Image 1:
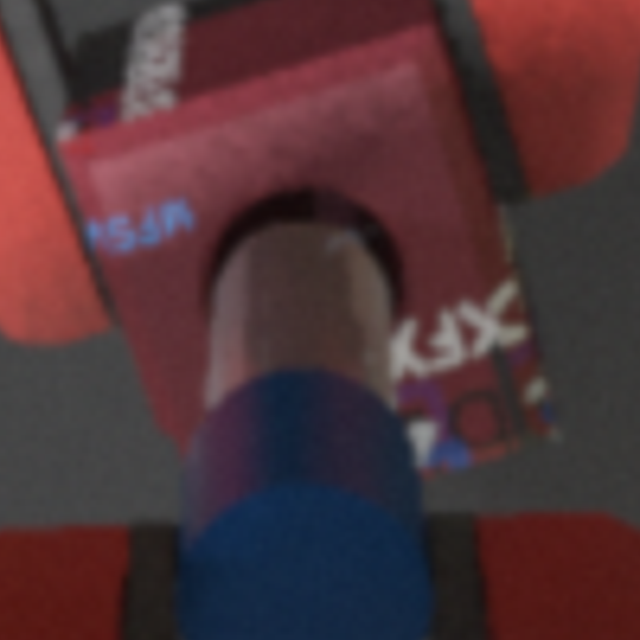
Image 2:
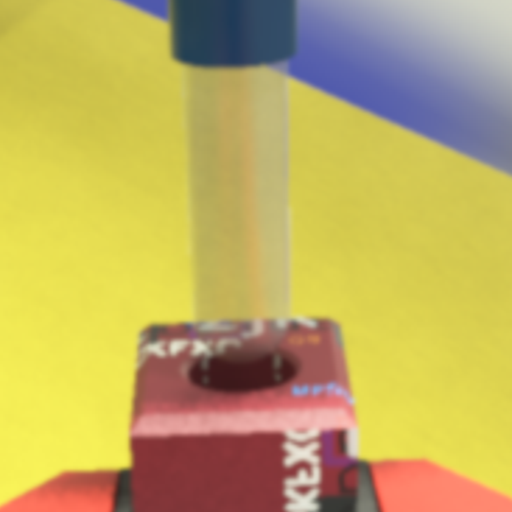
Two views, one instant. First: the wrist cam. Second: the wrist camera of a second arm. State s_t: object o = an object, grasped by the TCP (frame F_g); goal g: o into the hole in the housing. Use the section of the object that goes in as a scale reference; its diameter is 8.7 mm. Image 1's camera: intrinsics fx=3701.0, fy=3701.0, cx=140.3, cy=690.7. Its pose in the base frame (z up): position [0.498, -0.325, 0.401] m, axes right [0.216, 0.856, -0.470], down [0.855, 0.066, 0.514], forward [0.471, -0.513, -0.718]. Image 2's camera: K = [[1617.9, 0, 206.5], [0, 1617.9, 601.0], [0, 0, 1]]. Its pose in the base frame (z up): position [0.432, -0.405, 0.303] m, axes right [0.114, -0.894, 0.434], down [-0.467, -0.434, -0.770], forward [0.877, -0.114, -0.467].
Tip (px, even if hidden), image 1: [300, 282]
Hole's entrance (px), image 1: [305, 284]
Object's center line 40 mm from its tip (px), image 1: [303, 599]
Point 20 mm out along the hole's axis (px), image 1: [308, 425]
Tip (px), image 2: [242, 357]
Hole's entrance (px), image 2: [241, 367]
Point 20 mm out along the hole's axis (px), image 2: [234, 147]
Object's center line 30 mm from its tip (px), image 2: [232, 10]
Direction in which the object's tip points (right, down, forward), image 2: [0.04, 0.85, 0.53]
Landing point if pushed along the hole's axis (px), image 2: [242, 369]
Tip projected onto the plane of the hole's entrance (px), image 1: [300, 275]

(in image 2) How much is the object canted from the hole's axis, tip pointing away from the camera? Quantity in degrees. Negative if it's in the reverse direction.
0
